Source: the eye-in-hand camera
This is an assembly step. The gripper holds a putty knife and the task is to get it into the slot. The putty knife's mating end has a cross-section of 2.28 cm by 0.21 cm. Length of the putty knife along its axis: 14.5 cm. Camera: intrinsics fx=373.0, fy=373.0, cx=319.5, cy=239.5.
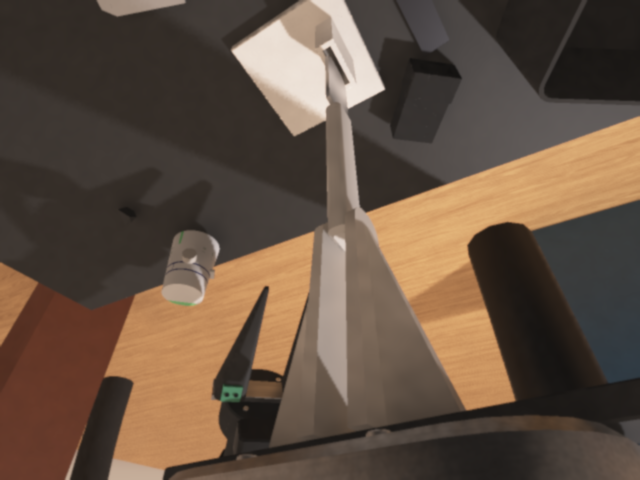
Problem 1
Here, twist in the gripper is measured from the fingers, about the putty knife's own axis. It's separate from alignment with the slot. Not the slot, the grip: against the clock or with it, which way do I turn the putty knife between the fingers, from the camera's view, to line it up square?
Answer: against
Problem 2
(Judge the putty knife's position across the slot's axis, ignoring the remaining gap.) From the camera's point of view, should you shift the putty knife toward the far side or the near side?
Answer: The far side
